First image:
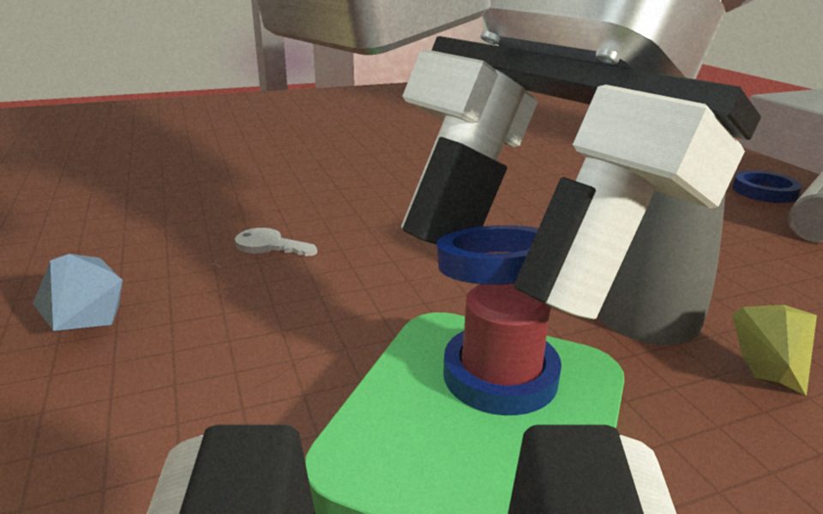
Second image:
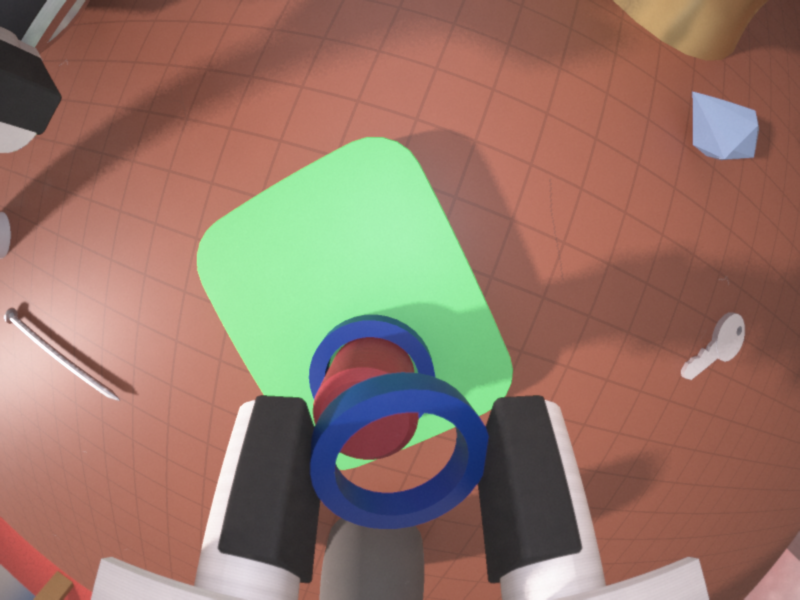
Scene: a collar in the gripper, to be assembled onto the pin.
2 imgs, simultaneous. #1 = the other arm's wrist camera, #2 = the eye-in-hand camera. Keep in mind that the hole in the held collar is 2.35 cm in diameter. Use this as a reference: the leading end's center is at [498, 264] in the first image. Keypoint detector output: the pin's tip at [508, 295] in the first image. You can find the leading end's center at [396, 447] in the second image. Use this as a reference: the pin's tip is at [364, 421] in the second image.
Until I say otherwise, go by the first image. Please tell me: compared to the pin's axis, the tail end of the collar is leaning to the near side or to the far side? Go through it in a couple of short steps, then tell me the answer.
If it were straight, the collar would be seen about 62° from end-on
It's seen about 72° from end-on
Its tail end leans 72 - 62 = 10° to the far side, so its leading end points to the near side
=> far side
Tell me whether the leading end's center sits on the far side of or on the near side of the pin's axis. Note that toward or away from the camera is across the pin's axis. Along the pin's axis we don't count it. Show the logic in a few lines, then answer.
The first image: leading end at [498, 264], pin at [508, 295]
The second image: leading end at [396, 447], pin at [364, 421]
Let g be the gap along the axis, d the offset away from the first image's camera, and s the offset to the right in the first image
s ≈ -3.4 mm
In the first image it looks 7.6 mm out along the axis: 0.86 g + 0.51 d + 0.01 s = 7.6
In the second image it looks 6.7 mm across the axis (right is positive): 0.77 d - 0.64 s = 6.7
Solving: g = 5.4 mm, d = 5.9 mm
=> far side
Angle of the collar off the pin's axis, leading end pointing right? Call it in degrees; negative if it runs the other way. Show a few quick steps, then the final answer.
Leading end at [498, 264]
10 mm back along its center line: [497, 227]
If it were straight, that would be at [501, 230]
The difference has a component of 4.5 px left
At about 3.94 px/mm, that's 4.5 / 3.94 = 1.1 mm
Its tail end leans asin(1.1 / 10) = 6° that way, so its leading end points right
=> 6
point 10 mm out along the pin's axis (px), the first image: [512, 260]
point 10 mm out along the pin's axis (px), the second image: [359, 449]
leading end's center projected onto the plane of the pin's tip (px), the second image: [396, 432]
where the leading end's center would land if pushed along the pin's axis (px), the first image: [496, 282]
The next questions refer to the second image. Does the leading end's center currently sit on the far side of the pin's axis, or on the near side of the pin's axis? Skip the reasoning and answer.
far side
